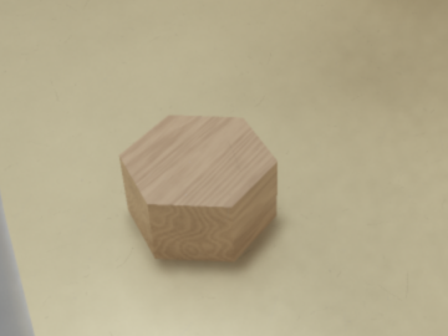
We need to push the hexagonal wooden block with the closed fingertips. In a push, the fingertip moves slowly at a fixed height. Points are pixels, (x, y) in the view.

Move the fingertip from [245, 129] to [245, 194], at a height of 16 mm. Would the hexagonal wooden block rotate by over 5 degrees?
Yes
